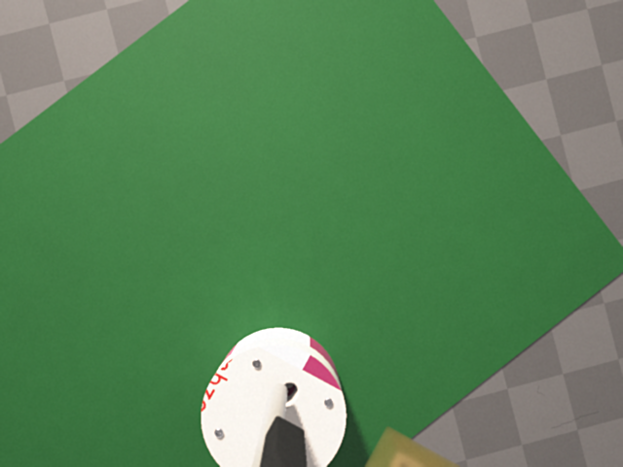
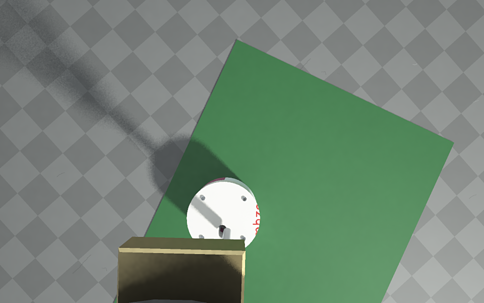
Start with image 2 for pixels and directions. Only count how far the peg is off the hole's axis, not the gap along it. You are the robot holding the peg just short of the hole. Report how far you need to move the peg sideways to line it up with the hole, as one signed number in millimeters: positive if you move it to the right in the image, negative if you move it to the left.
-5.3 mm
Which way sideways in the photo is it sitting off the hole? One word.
right
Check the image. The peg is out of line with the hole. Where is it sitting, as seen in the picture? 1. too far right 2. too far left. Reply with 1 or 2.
1
